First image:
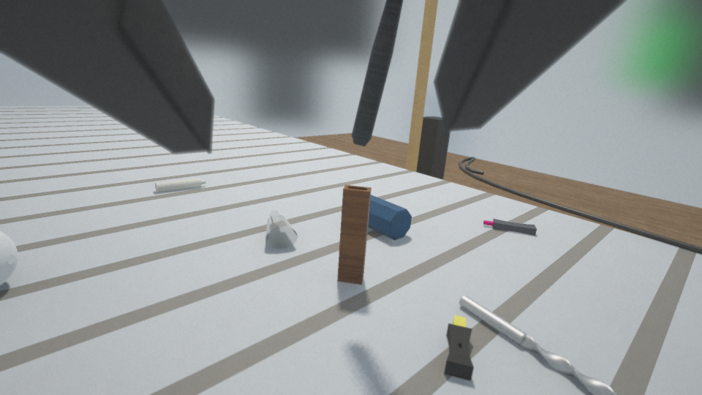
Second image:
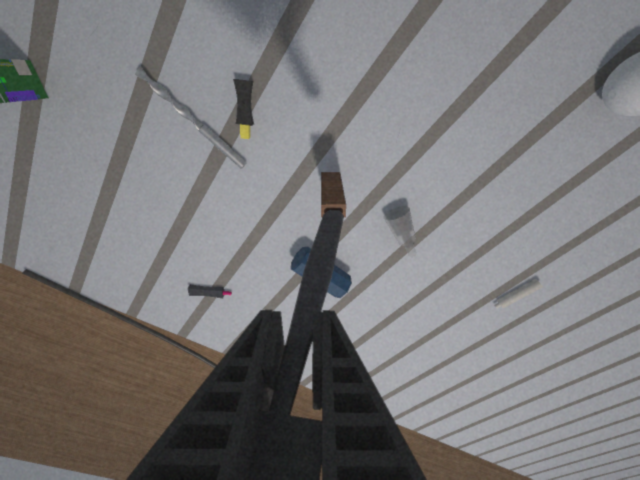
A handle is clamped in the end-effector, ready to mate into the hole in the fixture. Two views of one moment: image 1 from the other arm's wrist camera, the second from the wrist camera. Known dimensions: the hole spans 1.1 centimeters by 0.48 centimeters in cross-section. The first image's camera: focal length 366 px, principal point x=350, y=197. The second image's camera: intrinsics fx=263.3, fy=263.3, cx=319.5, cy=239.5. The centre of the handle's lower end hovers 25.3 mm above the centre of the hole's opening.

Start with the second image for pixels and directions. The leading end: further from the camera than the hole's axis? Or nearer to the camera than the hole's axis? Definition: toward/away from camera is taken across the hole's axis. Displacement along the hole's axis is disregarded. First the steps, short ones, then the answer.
The second image: leading end at x=334, y=212, hole at x=333, y=211
The first image: leading end at x=359, y=144, hole at x=357, y=188
Let g be the gap along the axis, d the offset away from the second image's camera, and s the offset to the right in the second image
s ≈ 0.4 mm
In the second image it looks 0.5 mm out along the axis: 0.45 g + 0.89 d = 0.5
In the first image it looks 20.7 mm out along the axis: 0.96 g + 0.29 d + 0.01 s = 20.7
Solving: g = 25.2 mm, d = -12.2 mm
So: nearer
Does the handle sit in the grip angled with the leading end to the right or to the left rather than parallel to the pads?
right
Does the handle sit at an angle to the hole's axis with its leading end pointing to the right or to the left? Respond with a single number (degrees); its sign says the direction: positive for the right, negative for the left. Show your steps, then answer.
Leading end at x=334, y=212
50 mm back along its center line: x=313, y=288
If it were straight, that would be at x=341, y=288
The difference has a component of 27.6 px to the left
At about 3.34 px/mm, that's 27.6 / 3.34 = 8.3 mm
Its tail end leans asin(8.3 / 50) = 10° that way, so its leading end points to the right
So: 10
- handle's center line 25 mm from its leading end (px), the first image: x=372, y=92
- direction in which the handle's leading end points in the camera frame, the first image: [-0.23, 0.92, 0.32]
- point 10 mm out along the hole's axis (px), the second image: x=334, y=219
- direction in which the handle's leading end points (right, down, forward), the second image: [0.17, -0.54, 0.82]
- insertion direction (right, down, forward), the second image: [0.01, -0.54, 0.84]
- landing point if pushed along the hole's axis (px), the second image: x=332, y=190
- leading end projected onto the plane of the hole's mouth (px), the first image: x=355, y=195
